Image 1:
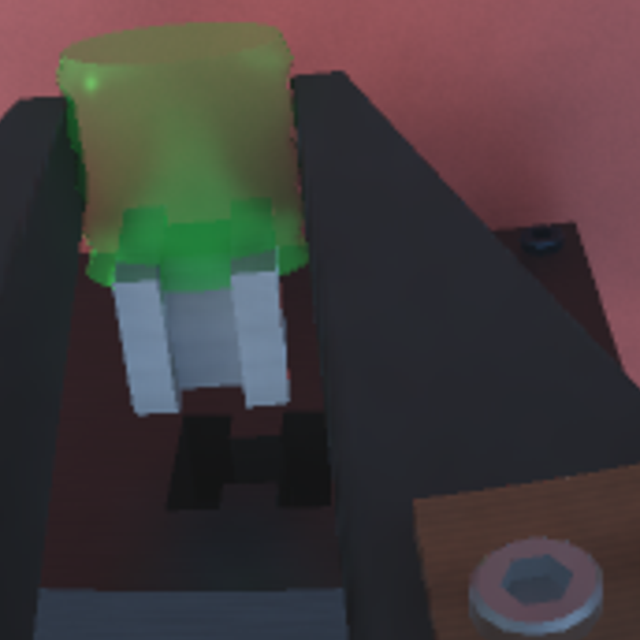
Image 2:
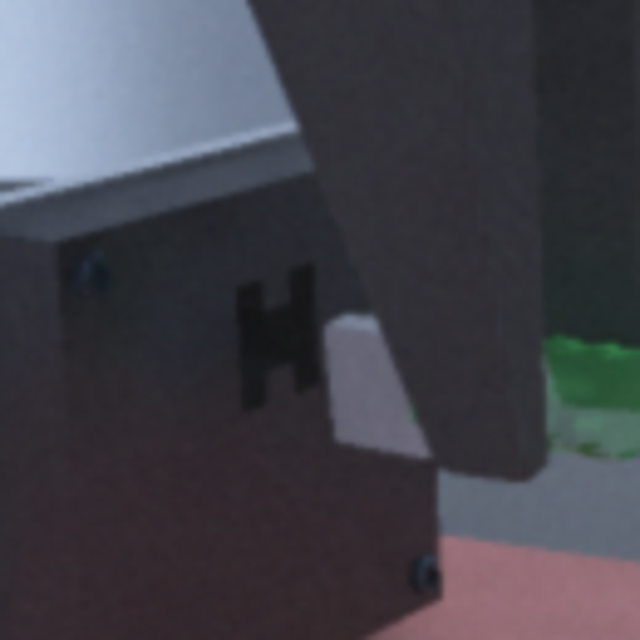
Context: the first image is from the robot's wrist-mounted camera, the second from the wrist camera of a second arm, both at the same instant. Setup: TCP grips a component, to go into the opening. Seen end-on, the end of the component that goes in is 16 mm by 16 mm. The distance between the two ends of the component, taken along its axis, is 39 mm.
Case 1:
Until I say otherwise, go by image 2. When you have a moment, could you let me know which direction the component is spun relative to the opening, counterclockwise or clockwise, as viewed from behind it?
Counterclockwise

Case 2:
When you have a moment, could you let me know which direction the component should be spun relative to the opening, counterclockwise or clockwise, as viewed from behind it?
Clockwise

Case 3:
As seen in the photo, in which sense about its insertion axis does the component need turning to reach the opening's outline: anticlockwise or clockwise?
clockwise

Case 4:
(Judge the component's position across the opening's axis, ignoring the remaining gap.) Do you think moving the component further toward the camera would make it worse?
No

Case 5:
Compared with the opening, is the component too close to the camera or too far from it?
Too far

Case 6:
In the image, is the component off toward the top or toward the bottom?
Bottom

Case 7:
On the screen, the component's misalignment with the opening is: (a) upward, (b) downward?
(b) downward

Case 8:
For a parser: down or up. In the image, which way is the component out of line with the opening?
down
